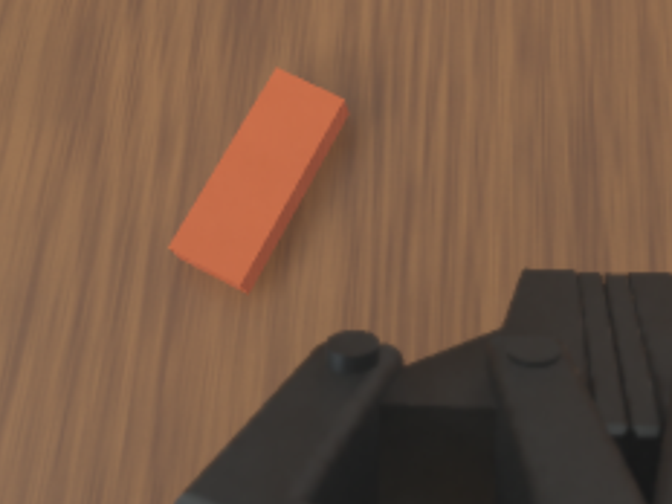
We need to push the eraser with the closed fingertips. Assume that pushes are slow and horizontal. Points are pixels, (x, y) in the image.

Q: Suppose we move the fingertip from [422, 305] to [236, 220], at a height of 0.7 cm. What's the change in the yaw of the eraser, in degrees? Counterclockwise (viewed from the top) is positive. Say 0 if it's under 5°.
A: -37
